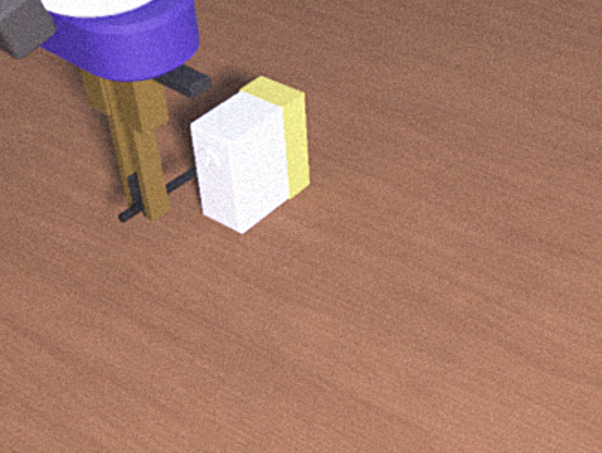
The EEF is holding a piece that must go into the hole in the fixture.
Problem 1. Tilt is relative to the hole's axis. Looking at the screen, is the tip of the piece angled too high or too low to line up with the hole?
Too low
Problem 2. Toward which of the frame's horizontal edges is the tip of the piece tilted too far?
Toward the bottom edge
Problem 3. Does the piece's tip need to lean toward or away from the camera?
It needs to lean away from the camera.
